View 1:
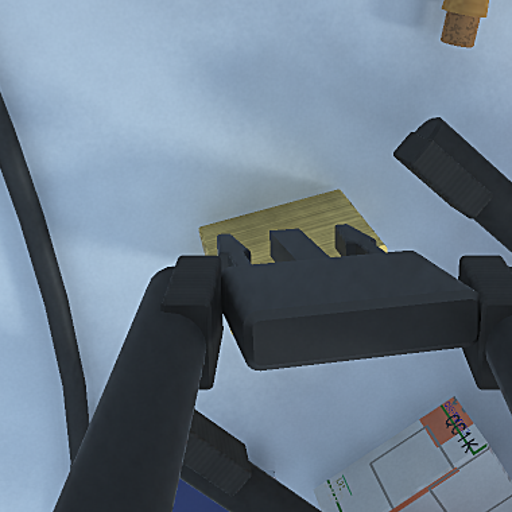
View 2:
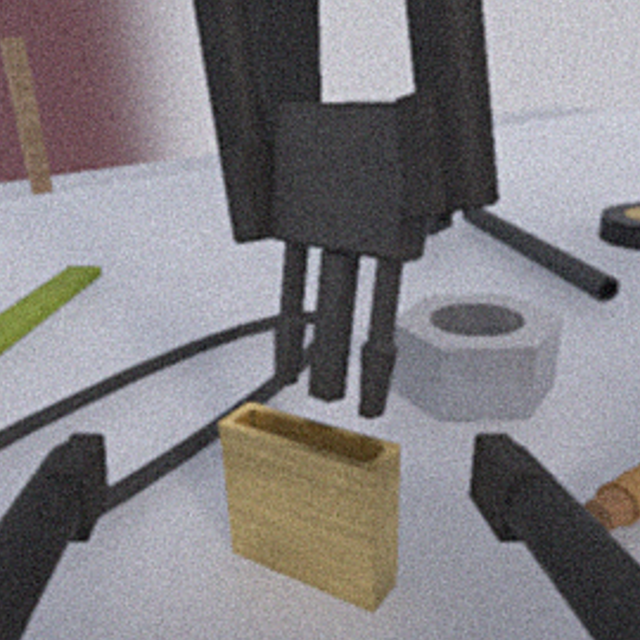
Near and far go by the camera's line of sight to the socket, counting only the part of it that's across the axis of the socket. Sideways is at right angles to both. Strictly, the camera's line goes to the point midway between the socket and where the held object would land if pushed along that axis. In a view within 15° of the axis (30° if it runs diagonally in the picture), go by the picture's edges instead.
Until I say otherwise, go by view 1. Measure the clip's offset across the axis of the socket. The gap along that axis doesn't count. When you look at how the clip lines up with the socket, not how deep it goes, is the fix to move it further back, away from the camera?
Yes
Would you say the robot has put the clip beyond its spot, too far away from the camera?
No
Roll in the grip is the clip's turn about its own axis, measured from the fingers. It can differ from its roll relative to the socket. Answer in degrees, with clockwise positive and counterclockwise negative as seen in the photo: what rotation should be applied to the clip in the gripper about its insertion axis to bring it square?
+2°
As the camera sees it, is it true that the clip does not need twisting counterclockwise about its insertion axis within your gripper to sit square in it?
Yes
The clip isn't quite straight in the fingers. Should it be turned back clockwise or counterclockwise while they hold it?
It should be turned back clockwise, 2 degrees.
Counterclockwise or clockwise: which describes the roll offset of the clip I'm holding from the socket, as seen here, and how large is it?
Clockwise, 11°.
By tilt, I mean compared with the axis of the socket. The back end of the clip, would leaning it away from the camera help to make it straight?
Yes
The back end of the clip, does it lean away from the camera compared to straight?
No
